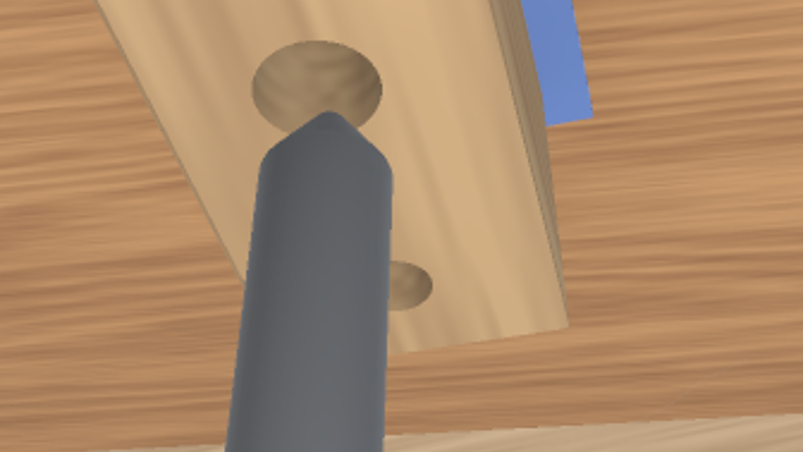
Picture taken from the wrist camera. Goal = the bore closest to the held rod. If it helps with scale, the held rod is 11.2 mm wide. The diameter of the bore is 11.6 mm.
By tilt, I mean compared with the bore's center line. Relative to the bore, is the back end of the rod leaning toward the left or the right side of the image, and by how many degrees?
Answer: Toward the left side, 2.0 degrees
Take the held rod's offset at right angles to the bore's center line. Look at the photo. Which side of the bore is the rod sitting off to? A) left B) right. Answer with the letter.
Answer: B
